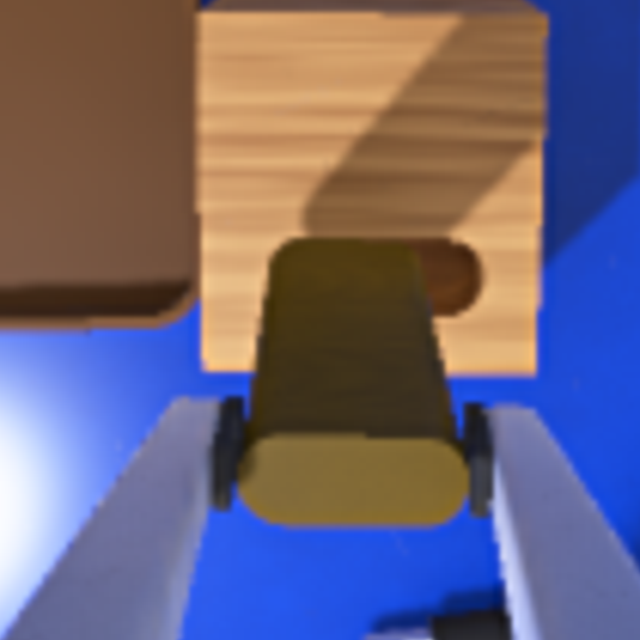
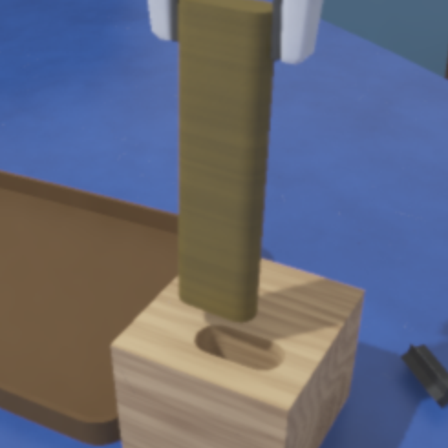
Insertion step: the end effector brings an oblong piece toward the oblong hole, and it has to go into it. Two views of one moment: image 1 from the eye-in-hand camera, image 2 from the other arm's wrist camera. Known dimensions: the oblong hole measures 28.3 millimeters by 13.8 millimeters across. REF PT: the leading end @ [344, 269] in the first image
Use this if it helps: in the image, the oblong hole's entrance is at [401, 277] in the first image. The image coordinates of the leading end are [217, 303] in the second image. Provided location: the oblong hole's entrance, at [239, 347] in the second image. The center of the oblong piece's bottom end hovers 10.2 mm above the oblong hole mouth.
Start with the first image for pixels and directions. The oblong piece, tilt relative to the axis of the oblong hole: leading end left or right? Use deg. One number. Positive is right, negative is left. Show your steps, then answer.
Leading end at [344, 269]
50 mm back along its center line: [348, 364]
If it were straight, that would be at [339, 365]
The difference has a component of 9.4 px right
At about 7.64 px/mm, that's 9.4 / 7.64 = 1.2 mm
Its back end leans asin(1.2 / 50) = 1° that way, so its leading end points left
Answer: -1
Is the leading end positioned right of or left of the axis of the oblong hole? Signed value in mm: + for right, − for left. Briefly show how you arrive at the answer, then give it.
Leading end at [344, 269], oblong hole at [401, 277]
Gap along the axis ≈ 10.2 mm
Pushed straight in, it lands at [345, 254]
Its miss has a component of 55.3 px left
Scale that way ≈ 5.94 px/mm
Offset = 55.3 / 5.94 = 9.3 mm
Answer: -9.3
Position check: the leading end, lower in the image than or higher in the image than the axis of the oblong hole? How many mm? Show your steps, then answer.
Leading end at [344, 269], oblong hole at [401, 277]
Gap along the axis ≈ 10.2 mm
Pushed straight in, it lands at [345, 254]
Its miss has a component of 22.8 px up in the image
Scale that way ≈ 5.75 px/mm
Offset = 22.8 / 5.75 = 4.0 mm
Answer: higher, 4.0 mm
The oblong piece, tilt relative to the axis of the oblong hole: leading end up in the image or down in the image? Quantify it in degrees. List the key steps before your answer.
Leading end at [344, 269]
50 mm back along its center line: [348, 364]
If it were straight, that would be at [339, 365]
The difference has a component of 0.3 px up in the image
At about 7.27 px/mm, that's 0.3 / 7.27 = 0.0 mm
Its back end leans asin(0.0 / 50) = 0° that way
Answer: 0°
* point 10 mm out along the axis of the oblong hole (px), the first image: [402, 293]
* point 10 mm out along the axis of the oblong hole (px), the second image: [240, 320]
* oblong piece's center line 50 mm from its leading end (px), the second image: [222, 151]
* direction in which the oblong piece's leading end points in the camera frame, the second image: [-0.03, 0.76, 0.65]
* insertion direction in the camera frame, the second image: [0.00, 0.77, 0.64]
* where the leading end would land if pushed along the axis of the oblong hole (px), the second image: [217, 330]
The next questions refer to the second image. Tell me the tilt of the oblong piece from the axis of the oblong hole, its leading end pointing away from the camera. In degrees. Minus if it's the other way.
1
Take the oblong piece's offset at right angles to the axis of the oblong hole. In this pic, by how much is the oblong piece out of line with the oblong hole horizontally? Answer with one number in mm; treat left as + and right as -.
+6.6 mm
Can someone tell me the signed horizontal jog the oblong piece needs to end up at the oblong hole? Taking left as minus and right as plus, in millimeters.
+6.6 mm
